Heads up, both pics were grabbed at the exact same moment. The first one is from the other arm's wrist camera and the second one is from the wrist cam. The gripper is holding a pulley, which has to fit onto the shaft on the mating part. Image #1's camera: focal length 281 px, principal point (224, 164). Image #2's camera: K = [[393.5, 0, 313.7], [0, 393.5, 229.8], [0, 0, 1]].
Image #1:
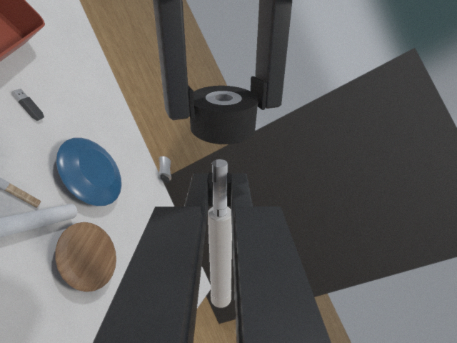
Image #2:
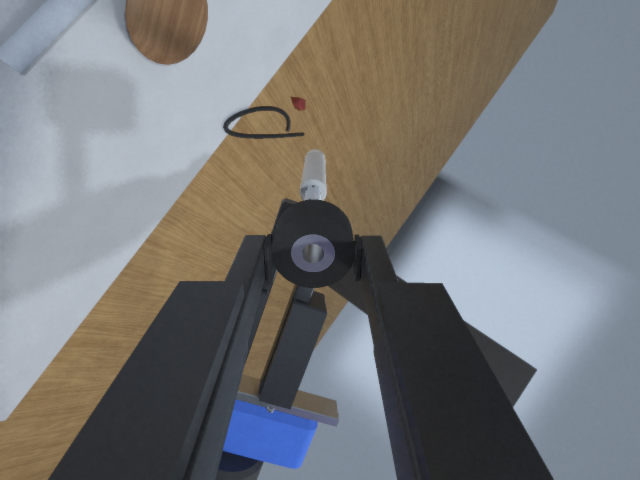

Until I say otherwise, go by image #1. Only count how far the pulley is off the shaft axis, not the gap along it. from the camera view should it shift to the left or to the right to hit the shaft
to the left

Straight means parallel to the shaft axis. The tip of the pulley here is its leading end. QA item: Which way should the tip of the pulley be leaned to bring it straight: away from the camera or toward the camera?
The tip should be leaned 5.0° toward the camera.

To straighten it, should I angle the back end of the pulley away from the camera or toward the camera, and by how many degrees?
Away from the camera, 5.0 degrees

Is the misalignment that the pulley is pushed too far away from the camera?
No

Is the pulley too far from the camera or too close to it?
Too close to the camera, by 1 mm.

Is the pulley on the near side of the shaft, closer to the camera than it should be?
Yes
